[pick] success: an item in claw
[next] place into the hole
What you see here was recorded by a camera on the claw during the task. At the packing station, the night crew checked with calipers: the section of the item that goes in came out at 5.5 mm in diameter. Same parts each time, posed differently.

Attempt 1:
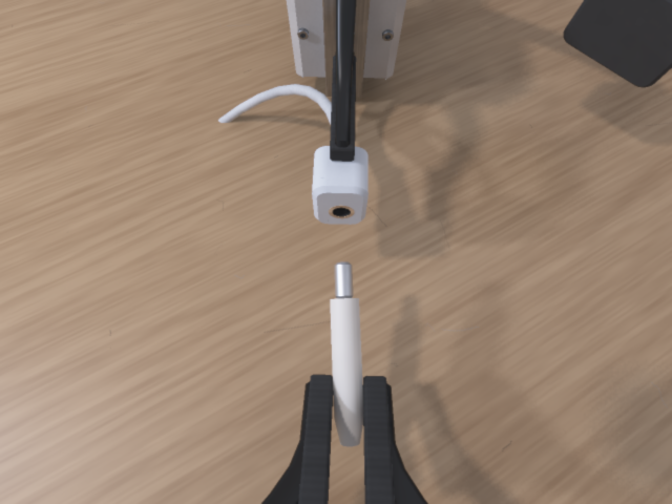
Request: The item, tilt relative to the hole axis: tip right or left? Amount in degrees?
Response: 4 degrees left
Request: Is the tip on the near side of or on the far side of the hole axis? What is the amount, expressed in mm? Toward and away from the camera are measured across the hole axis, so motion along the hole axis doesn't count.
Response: 1.5 mm to the far side
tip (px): x=343, y=262
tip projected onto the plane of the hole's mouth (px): x=344, y=214
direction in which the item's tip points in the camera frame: [-0.04, -0.99, 0.15]

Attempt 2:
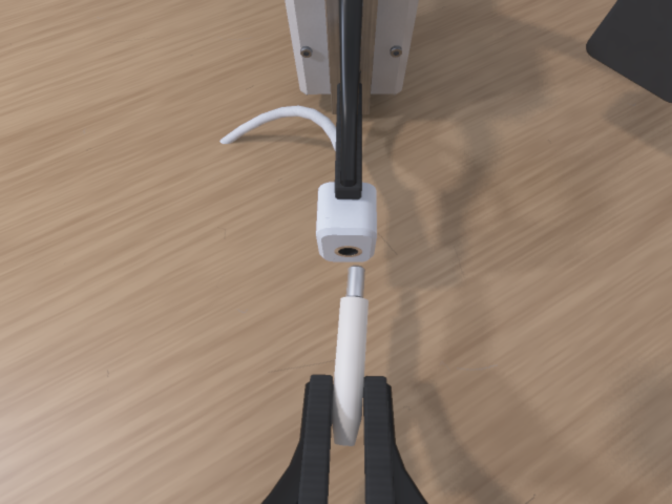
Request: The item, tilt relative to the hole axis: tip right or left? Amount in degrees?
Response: 3 degrees right
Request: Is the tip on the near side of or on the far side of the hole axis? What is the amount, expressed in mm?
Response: 11.6 mm to the far side
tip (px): x=356, y=266
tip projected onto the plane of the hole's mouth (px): x=356, y=266
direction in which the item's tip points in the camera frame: [0.09, -0.93, 0.35]

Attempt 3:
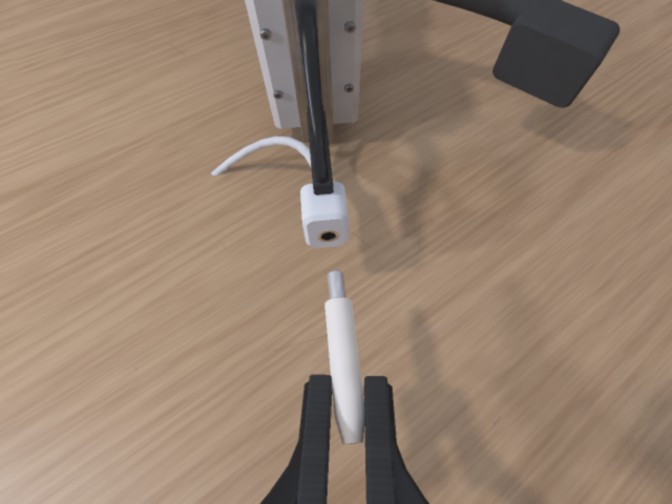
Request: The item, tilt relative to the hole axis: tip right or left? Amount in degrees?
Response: 0 degrees
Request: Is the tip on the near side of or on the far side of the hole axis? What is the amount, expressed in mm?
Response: 9.0 mm to the near side
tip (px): x=335, y=272
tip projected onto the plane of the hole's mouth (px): x=330, y=223
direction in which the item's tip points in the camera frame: [-0.09, -0.87, 0.49]

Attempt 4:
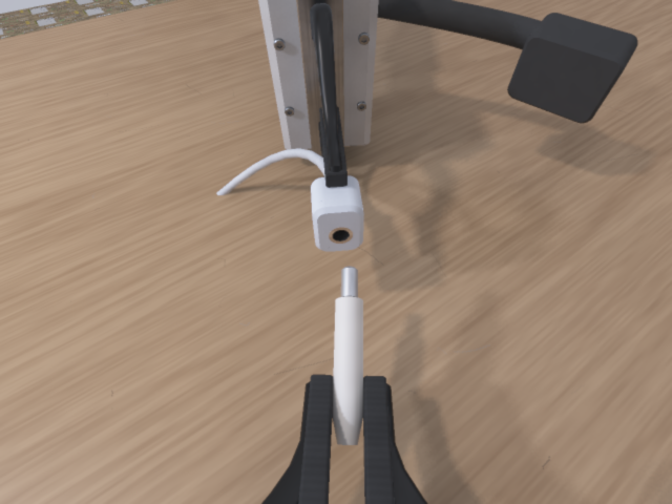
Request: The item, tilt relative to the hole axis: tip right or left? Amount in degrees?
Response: 7 degrees right
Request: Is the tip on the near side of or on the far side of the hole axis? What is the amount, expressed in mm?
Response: 3.1 mm to the far side
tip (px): x=349, y=268
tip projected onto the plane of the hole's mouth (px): x=346, y=240
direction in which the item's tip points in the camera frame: [0.03, -0.92, 0.40]

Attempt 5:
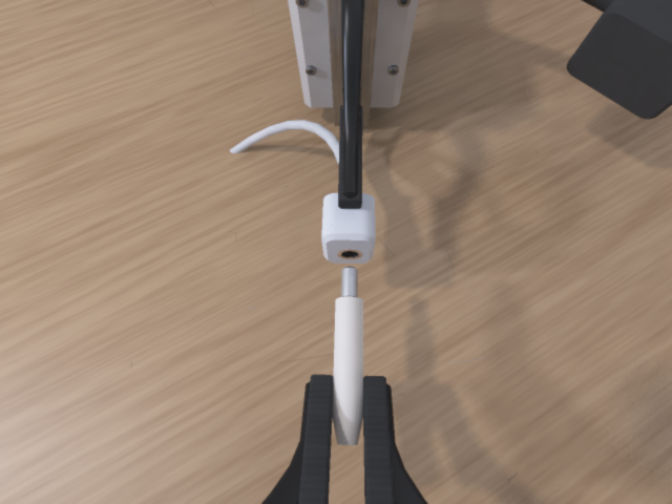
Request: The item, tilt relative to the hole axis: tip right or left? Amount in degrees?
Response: 0 degrees
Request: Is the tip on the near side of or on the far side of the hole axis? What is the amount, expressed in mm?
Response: 0.0 mm
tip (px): x=349, y=268
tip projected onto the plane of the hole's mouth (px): x=349, y=254
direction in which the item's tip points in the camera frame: [0.03, -0.92, 0.40]

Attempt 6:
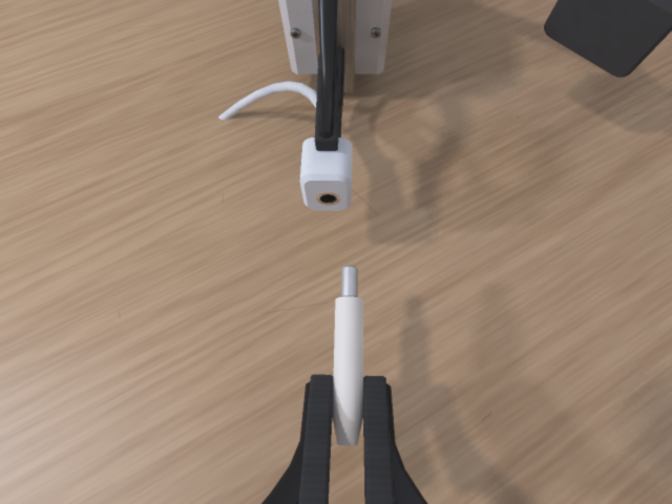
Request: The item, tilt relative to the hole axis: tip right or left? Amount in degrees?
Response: 0 degrees
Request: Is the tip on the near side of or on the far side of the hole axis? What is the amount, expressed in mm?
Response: 2.2 mm to the far side
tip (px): x=349, y=267
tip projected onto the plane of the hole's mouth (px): x=350, y=202
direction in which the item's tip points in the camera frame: [0.03, -0.93, 0.37]

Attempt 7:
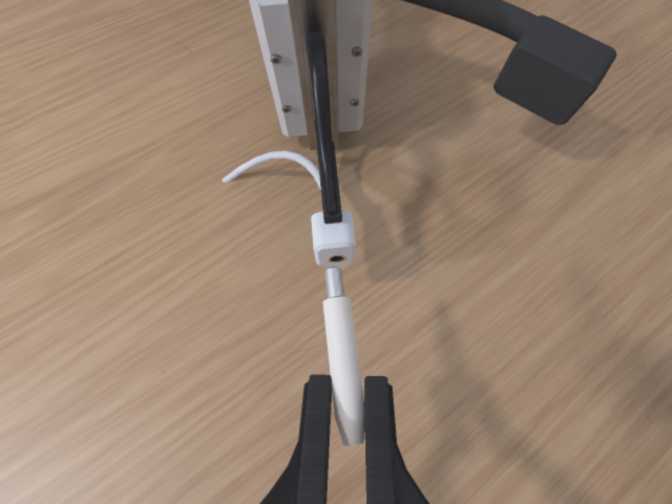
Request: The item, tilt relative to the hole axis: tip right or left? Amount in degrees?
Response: 1 degree left
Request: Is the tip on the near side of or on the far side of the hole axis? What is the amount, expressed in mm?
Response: 32.1 mm to the near side
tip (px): x=332, y=268
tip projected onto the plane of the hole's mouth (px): x=328, y=223
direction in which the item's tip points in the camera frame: [-0.11, -0.92, 0.38]

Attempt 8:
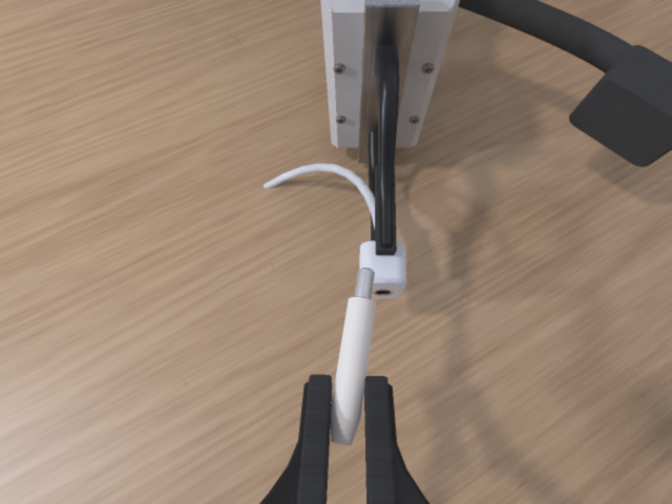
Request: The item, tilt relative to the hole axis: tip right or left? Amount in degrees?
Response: 8 degrees right
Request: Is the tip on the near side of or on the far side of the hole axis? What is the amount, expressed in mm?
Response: 25.8 mm to the near side
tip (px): x=366, y=269
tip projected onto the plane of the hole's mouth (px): x=366, y=268
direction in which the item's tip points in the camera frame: [0.17, -0.90, 0.39]
